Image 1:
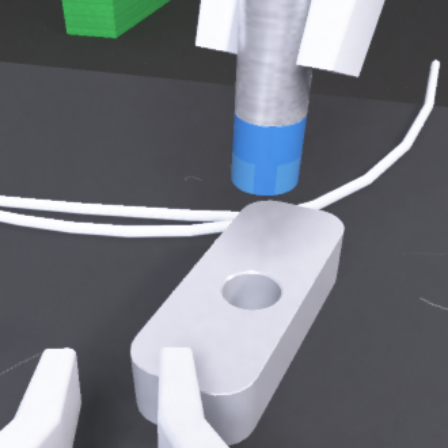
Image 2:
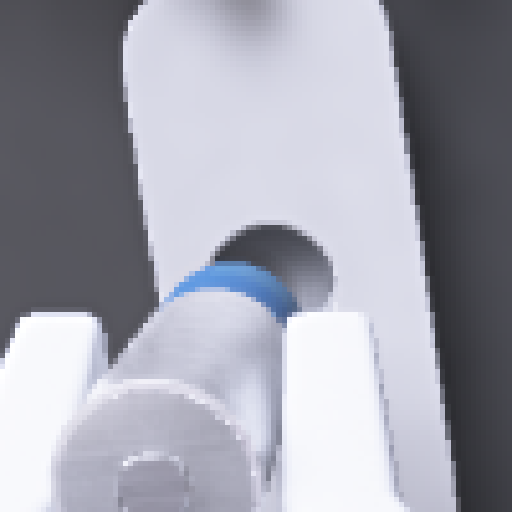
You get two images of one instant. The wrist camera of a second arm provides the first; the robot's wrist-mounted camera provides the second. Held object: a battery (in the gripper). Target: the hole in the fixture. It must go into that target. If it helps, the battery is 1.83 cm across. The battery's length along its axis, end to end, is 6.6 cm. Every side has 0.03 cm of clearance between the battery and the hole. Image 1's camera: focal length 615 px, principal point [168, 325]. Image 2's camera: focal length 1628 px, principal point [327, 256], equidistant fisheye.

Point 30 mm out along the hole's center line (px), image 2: [262, 328]
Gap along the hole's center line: 41 mm

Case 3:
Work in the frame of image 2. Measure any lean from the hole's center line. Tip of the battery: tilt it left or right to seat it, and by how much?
Left by 2°

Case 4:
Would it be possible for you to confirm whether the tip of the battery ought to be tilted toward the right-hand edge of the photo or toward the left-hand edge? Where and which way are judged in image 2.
It ought to be tilted toward the left-hand edge.
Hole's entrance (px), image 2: [271, 289]
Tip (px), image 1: [264, 179]
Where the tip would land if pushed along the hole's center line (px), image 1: [258, 294]
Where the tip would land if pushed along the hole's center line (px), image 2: [249, 282]
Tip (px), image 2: [232, 336]

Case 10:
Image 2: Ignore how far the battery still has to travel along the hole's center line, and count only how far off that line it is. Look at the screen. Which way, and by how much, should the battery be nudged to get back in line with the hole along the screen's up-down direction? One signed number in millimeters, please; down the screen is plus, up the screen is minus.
+1 mm
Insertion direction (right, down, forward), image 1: [0.05, 0.74, 0.67]

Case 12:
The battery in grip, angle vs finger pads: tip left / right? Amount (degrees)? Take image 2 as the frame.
2 degrees right
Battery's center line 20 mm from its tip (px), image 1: [270, 108]
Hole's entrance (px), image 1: [251, 289]
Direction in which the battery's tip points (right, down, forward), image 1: [0.03, 0.73, 0.68]
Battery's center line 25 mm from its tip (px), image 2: [209, 381]
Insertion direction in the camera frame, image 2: [0.00, -0.15, 0.99]
